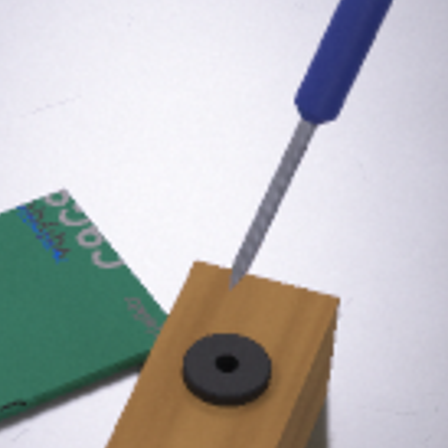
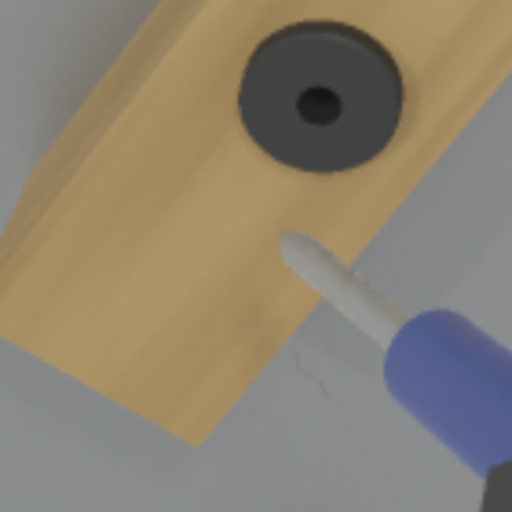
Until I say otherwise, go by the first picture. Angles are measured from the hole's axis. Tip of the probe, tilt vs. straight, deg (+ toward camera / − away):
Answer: 26°
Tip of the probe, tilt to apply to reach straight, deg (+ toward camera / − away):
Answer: -26°
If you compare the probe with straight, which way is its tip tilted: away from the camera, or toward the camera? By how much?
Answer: Toward the camera, 26 degrees
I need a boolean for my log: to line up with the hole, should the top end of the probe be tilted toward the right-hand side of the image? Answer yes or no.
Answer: no
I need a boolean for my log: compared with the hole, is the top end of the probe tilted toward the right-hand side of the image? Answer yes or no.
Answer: yes
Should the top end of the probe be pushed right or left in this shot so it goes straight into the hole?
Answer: Left.
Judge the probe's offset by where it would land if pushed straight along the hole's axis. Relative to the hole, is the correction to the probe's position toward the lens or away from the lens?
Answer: Away from the lens
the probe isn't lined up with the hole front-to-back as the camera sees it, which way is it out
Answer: forward, toward the camera
